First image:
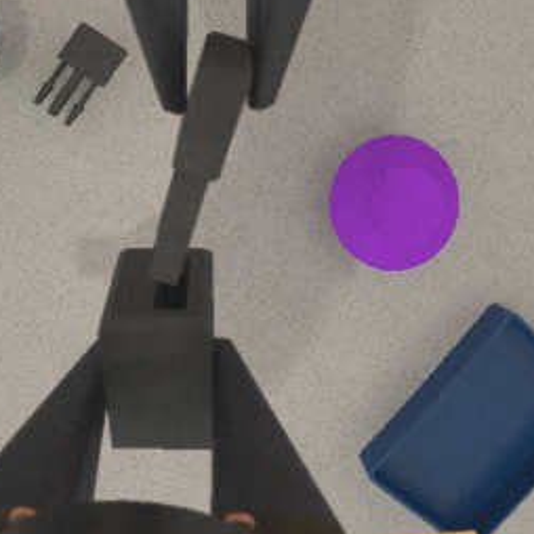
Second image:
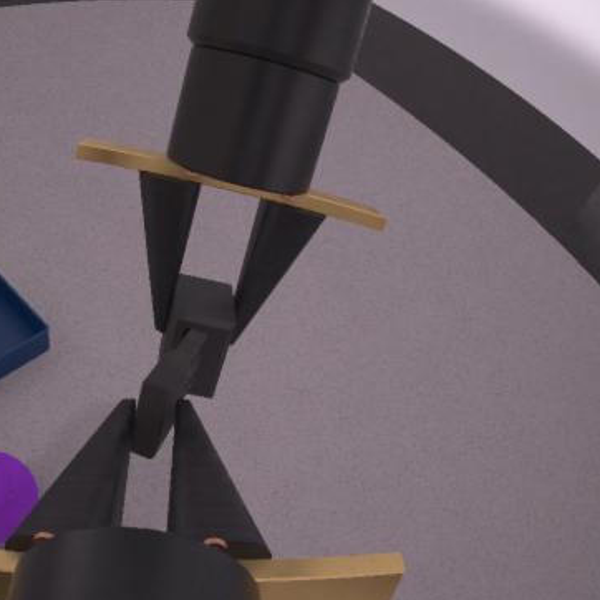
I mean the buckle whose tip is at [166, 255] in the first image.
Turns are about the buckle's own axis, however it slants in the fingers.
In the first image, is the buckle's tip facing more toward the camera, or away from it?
away

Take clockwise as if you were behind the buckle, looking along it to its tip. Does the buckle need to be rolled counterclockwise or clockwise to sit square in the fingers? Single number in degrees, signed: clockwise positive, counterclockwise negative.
-14.7
